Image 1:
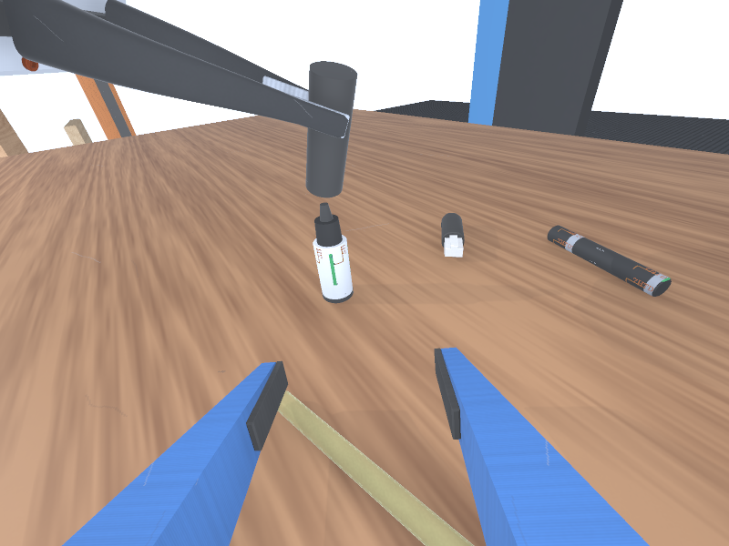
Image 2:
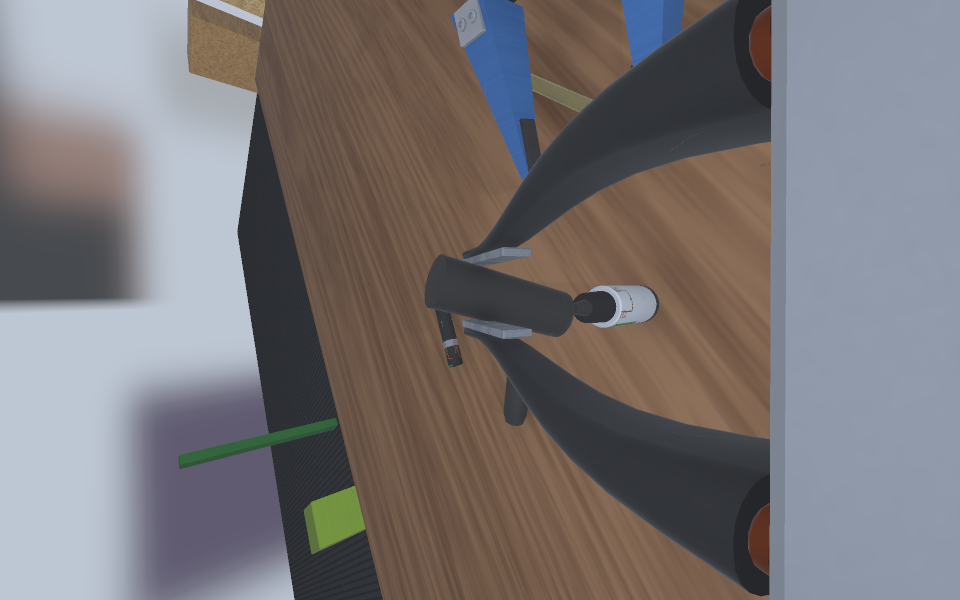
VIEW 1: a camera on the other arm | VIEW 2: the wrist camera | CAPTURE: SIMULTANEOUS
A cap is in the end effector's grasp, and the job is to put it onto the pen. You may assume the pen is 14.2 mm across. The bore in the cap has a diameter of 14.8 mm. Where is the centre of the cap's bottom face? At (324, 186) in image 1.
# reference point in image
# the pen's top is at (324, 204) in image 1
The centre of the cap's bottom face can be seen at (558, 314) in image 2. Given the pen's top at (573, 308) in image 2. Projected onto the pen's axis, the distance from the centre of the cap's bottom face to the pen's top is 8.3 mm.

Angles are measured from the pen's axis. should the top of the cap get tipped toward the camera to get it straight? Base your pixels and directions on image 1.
no

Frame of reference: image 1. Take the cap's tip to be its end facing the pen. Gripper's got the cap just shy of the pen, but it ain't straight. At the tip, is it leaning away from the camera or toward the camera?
Away

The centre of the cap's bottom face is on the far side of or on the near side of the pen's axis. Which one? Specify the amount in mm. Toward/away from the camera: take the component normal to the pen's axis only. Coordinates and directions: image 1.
Far side, 1.6 mm

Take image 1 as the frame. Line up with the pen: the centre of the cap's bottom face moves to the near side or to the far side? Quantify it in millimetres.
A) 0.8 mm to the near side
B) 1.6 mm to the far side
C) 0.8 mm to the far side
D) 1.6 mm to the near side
D

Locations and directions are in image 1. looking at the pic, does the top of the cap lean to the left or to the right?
right

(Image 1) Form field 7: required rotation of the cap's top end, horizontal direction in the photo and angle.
Left, 11°
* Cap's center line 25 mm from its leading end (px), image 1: (328, 139)
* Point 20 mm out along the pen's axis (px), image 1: (317, 164)
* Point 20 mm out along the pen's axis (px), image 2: (541, 311)
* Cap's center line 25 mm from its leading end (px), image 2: (505, 300)
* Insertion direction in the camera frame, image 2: [0.75, -0.03, 0.66]
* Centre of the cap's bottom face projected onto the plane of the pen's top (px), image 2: (571, 313)
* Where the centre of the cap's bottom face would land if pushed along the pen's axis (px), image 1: (326, 202)
